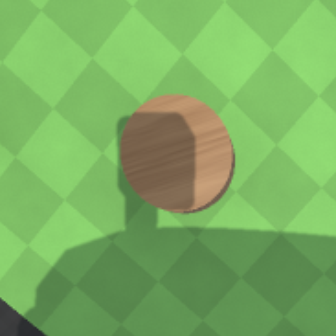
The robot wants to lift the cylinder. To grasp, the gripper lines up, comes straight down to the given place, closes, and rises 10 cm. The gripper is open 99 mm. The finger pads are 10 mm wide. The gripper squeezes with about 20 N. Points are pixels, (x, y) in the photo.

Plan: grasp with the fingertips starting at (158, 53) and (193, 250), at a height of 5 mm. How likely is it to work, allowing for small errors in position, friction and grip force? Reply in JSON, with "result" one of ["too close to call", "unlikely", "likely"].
{"result": "likely"}
